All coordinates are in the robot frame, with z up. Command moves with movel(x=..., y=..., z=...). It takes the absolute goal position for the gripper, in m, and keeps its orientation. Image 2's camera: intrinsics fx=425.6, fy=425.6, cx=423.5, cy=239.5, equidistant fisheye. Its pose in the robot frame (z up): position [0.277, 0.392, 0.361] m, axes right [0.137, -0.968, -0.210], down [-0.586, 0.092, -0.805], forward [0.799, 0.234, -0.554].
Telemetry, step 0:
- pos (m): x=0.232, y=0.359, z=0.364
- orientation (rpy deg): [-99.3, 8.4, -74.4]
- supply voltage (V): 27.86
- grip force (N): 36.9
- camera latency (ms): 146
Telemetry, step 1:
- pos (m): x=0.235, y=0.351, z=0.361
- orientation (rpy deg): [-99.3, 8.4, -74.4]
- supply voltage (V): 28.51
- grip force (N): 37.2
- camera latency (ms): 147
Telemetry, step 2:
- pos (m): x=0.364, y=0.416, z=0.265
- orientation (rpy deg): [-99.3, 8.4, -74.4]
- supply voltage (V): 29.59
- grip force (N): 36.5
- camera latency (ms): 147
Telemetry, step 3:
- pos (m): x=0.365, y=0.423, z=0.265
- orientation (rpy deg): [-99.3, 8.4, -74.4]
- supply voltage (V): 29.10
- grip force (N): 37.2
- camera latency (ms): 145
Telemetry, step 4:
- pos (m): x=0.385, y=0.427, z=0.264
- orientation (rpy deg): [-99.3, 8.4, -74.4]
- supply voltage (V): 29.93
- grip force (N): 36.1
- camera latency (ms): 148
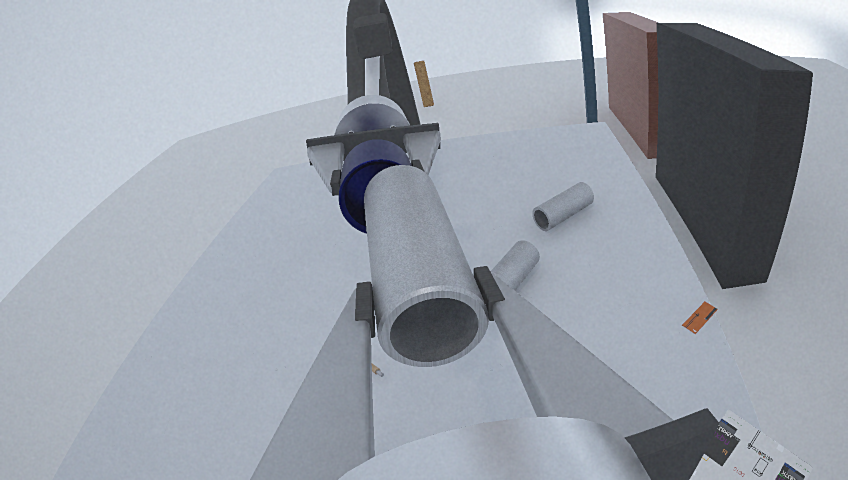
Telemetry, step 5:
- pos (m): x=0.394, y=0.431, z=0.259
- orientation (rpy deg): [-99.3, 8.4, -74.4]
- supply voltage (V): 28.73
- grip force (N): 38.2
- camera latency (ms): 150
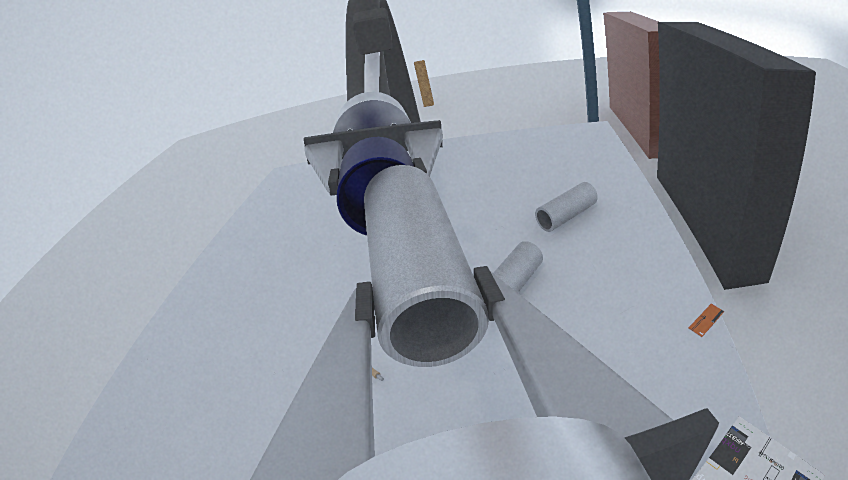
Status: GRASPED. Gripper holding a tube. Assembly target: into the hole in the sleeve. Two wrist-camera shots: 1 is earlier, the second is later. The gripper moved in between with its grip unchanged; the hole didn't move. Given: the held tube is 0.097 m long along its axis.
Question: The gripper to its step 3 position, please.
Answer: movel(x=0.365, y=0.423, z=0.265)

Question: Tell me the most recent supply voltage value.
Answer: 28.73 V

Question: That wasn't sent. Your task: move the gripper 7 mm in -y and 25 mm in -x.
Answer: movel(x=0.369, y=0.424, z=0.259)
